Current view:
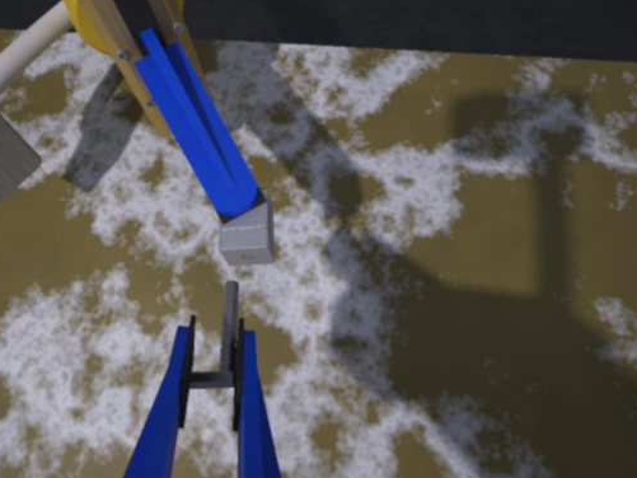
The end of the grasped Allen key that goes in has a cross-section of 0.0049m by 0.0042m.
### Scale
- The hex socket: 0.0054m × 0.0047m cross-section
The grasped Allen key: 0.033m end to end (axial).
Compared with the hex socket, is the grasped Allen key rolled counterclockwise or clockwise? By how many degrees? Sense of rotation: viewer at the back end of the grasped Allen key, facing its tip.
Can't tell exactly from this view: somewhere between 8.0° clockwise and 33.0° counterclockwise. A closer look or another angle would help.
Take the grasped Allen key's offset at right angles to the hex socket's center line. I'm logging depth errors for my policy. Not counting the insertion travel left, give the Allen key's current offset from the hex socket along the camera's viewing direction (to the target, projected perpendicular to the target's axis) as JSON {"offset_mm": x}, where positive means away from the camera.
{"offset_mm": -6.6}
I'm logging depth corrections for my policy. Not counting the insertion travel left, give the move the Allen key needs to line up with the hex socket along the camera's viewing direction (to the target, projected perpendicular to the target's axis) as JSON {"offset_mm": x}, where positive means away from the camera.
{"offset_mm": 6.6}
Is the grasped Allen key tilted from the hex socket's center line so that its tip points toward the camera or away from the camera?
Away
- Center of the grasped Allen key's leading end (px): (232, 282)
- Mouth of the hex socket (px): (247, 257)
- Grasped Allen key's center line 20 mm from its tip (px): (228, 342)
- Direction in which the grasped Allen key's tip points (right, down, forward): [0.03, -0.75, 0.66]
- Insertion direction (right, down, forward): [0.00, -0.87, 0.50]
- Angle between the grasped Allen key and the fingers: 25.0°
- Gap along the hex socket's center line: 11.4 mm
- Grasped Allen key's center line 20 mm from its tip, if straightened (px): (230, 346)
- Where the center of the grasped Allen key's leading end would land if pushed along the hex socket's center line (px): (232, 250)
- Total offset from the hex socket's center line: 8.5 mm
